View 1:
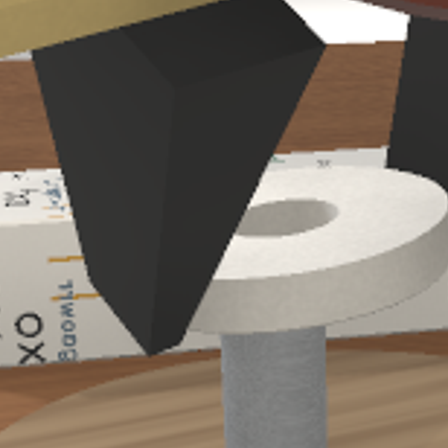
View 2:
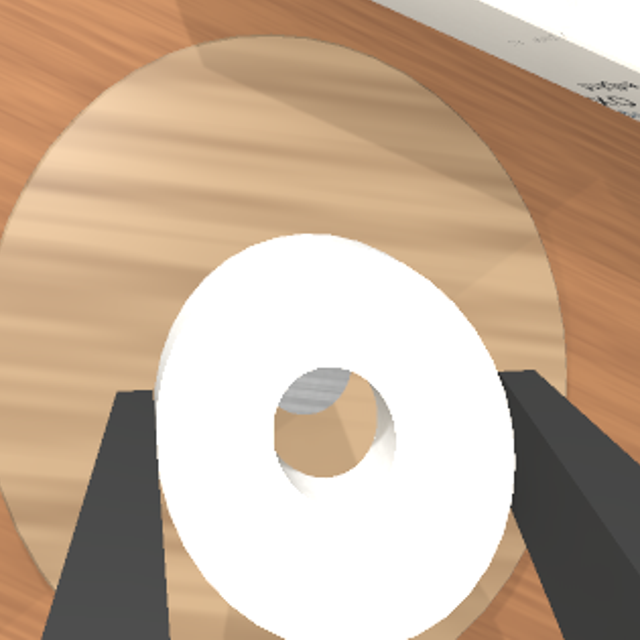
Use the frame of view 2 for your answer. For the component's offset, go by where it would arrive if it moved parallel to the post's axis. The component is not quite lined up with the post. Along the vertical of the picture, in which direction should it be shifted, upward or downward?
Upward
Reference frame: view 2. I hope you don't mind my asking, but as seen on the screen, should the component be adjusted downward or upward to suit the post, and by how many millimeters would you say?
Upward, 4 mm
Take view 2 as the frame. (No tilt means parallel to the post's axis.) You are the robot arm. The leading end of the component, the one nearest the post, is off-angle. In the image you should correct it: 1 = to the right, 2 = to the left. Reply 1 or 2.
2
